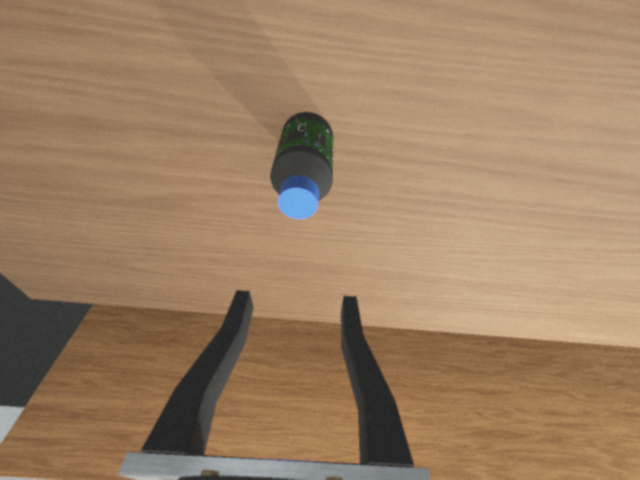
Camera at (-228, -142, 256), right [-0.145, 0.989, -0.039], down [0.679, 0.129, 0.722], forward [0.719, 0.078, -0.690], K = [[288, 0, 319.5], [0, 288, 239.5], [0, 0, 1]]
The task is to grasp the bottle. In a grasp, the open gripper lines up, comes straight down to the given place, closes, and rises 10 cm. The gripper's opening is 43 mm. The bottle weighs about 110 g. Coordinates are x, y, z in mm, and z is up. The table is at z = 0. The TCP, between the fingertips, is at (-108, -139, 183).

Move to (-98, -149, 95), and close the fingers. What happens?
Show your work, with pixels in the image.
Open fingertips: (262, 197) and (322, 201)
Their height above the table: 95 mm
Way in: clear.
The fingers overlap it by 3 mm from their tips.
Width at the pads: 27 mm
Once gripped, the pads press on it head-on.
Weight: about 110 g
Center of mass: (304, 161), 1 mm horizontally from the middle of where it's gripped
The pads can hold that.
Answer: It's held firmly, and lifts cleanly.
